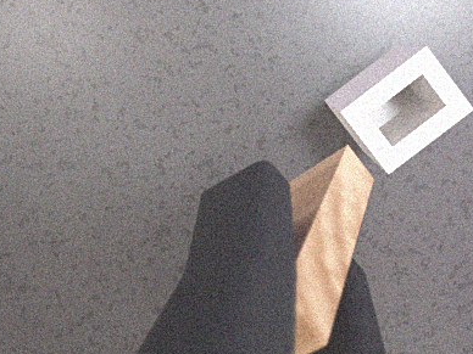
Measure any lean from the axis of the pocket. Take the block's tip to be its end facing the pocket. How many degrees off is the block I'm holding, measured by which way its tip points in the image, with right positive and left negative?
17°

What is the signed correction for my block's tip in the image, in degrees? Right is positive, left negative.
-17°

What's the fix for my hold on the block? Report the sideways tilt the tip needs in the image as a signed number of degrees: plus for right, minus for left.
-17°

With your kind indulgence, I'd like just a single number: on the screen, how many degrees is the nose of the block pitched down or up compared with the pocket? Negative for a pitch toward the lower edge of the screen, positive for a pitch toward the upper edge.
+12°

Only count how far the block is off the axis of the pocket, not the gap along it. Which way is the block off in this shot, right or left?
It's off to the left.

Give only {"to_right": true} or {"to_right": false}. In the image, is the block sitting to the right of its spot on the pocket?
{"to_right": false}

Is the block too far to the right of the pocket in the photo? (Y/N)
N

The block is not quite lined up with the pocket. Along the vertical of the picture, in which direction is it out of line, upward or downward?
Downward

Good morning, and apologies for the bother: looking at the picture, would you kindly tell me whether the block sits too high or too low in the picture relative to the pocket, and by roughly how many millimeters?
Too low, by 8.9 mm

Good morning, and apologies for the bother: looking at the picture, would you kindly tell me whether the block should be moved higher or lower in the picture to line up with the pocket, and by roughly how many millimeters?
Higher, by 8.9 mm
